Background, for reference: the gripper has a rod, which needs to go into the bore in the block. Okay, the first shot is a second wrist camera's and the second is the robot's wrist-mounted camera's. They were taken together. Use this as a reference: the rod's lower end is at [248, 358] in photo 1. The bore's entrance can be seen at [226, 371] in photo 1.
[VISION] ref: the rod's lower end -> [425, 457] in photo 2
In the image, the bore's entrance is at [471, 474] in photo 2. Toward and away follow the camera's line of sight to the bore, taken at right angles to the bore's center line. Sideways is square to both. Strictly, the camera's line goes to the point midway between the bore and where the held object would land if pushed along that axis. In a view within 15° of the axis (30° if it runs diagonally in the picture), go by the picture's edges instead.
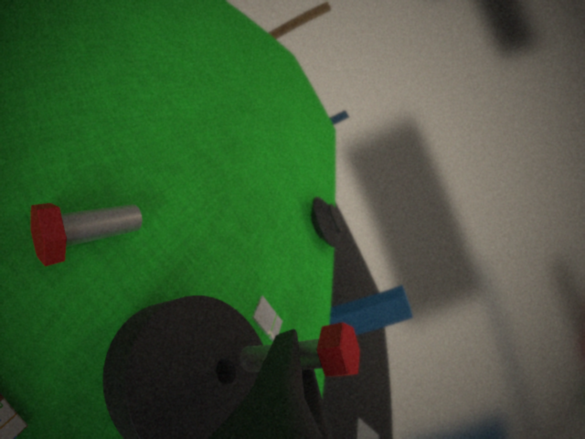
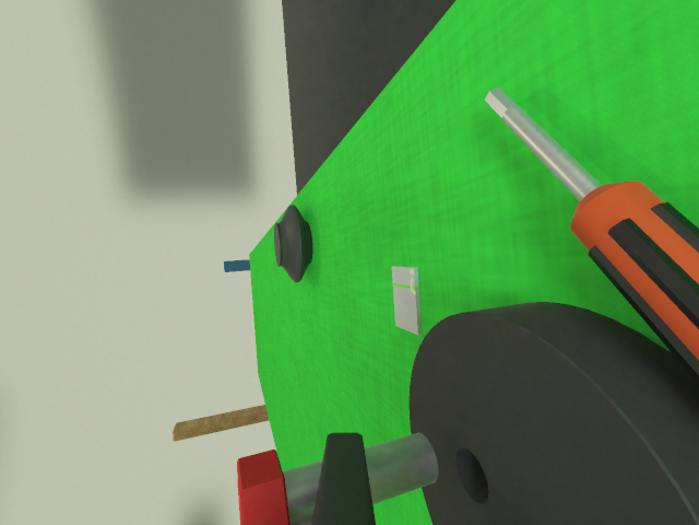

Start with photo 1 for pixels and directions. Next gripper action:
Swing the rod's tail end 2.6° toward the top of the picture, pivoting on its tip. Move the rod 5.9 mm toward the bottom of the picture and 7.3 mm nearer to the camera. Then guide it straight in.
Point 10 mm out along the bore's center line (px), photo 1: [241, 371]
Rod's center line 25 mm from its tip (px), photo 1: [293, 356]
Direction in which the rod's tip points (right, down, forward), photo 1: [-0.86, 0.35, 0.38]
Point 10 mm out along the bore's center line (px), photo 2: [440, 485]
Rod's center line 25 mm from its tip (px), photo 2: [345, 482]
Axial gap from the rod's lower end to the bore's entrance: 9.0 mm
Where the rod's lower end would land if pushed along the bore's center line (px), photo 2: [451, 449]
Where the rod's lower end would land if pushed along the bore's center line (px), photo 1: [235, 359]
